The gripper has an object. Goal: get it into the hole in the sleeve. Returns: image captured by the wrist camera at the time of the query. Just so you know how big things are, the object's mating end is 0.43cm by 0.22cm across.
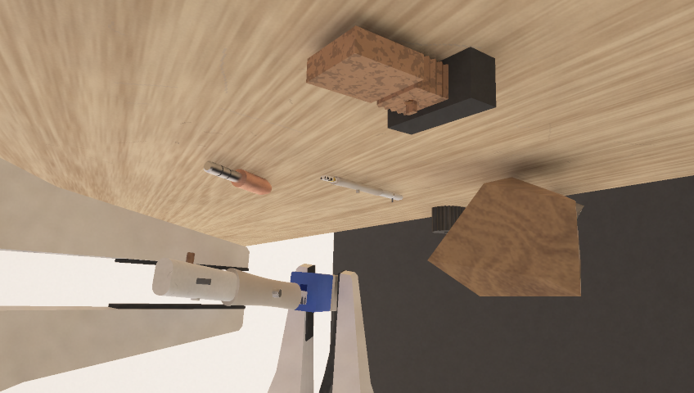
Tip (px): (303, 297)
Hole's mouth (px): (303, 291)
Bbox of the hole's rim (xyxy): [298, 284, 307, 298]
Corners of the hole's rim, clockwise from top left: (300, 284), (307, 284), (305, 298), (298, 298)
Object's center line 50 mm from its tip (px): (240, 288)
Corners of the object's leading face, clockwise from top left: (301, 291), (307, 291), (306, 304), (300, 304)
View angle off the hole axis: 30 deg
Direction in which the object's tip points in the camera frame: [0.22, 0.25, 0.94]
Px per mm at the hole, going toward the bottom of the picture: 2.9
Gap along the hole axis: 1.8 mm
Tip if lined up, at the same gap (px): (300, 291)
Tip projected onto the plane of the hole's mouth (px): (306, 297)

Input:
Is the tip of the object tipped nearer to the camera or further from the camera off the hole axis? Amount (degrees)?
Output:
Further, 11 deg

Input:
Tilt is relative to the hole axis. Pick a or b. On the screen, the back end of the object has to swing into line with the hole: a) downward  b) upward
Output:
a

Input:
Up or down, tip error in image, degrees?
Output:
Down 3°

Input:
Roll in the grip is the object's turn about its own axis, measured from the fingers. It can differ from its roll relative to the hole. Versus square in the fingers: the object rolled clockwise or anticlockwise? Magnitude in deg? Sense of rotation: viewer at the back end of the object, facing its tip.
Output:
0 deg
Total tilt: 12 deg
